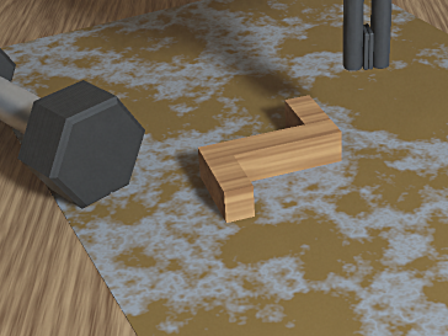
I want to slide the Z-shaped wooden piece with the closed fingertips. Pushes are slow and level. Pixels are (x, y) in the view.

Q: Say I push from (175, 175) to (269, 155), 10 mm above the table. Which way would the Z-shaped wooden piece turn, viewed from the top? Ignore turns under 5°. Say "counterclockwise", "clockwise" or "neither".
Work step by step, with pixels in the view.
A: In the view, it goes mostly right.
The center of mass is at (270, 154).
The push's line passes through the center of mass.
Pushing right, through the center of mass, slides it with almost no turn.
Answer: neither
